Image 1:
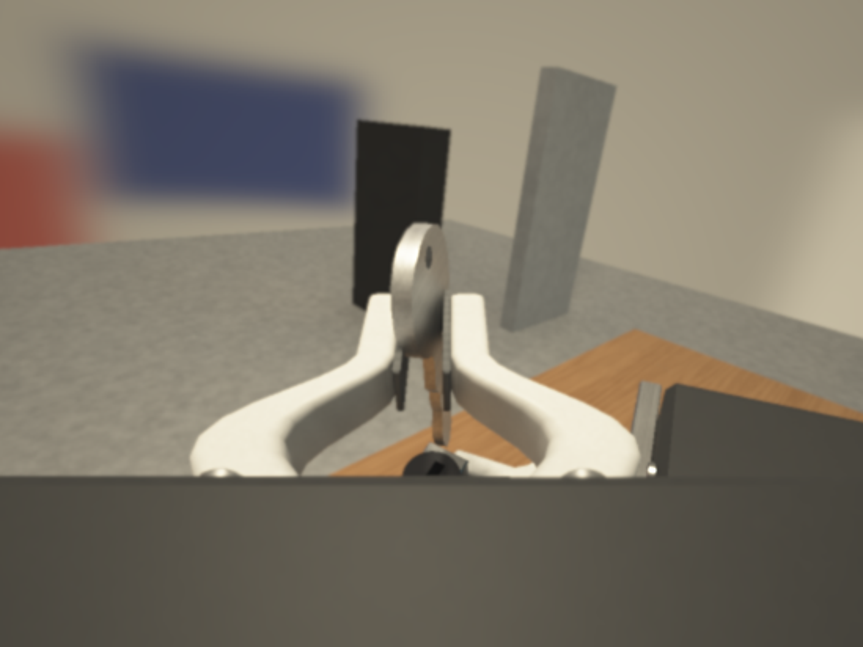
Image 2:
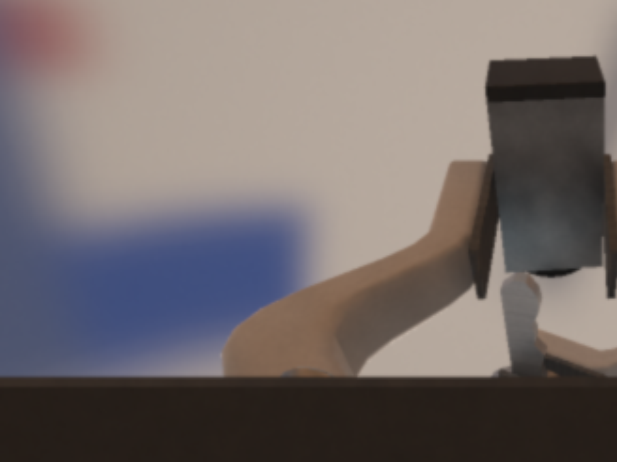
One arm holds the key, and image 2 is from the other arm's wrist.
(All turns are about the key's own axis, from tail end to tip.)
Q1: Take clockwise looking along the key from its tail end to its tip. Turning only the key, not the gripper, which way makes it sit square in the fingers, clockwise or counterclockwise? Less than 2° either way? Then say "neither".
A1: Counterclockwise
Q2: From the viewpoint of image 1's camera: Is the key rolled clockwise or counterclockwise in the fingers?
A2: Clockwise
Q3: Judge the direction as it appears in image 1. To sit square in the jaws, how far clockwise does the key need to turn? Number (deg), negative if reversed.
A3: -13.4
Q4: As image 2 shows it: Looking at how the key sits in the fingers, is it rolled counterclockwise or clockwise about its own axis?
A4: Counterclockwise
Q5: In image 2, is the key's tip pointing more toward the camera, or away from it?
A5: Toward
